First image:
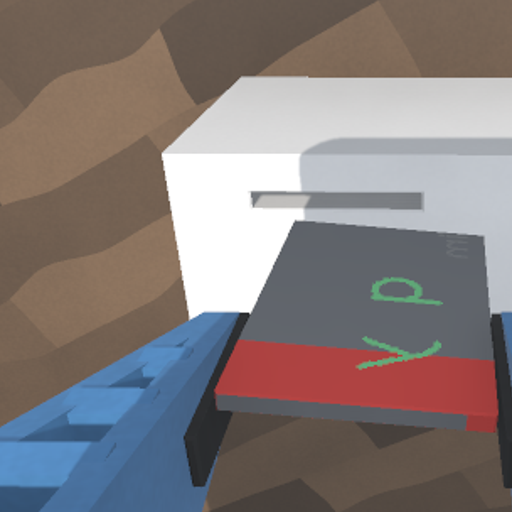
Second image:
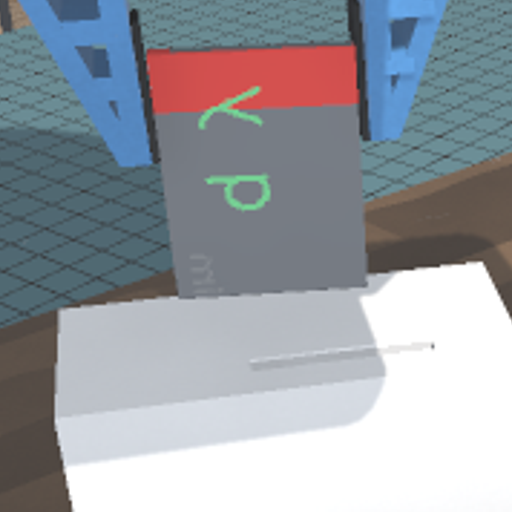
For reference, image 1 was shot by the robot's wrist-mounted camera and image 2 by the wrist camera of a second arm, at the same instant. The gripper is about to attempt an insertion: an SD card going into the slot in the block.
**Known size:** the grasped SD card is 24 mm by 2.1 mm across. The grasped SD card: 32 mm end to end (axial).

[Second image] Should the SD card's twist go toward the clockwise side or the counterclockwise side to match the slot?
counterclockwise
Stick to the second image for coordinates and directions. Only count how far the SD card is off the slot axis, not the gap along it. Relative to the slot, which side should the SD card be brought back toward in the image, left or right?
Right
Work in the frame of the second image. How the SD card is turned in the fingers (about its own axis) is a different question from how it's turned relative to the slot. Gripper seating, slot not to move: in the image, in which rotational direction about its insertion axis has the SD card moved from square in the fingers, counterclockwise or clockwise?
Clockwise
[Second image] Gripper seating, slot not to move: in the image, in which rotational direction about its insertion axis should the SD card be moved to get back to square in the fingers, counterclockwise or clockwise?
Counterclockwise
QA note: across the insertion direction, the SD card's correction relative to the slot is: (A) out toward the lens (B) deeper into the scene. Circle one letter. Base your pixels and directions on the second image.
B
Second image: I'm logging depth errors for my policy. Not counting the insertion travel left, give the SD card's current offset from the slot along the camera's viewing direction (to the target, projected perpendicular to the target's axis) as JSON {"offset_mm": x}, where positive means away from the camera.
{"offset_mm": -1.3}
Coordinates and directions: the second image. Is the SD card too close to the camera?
Yes.
